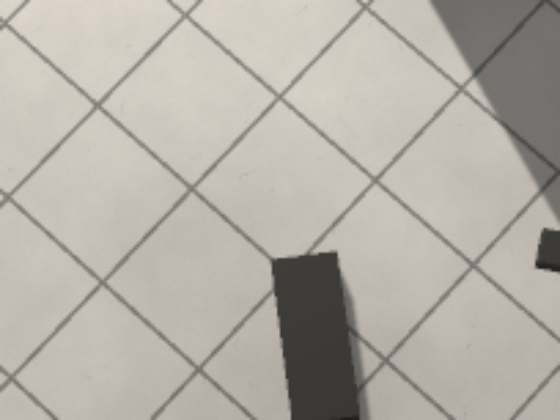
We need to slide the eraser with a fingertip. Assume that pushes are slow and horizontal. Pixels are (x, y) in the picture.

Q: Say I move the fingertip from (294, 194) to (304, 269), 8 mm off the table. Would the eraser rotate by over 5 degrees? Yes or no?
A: No
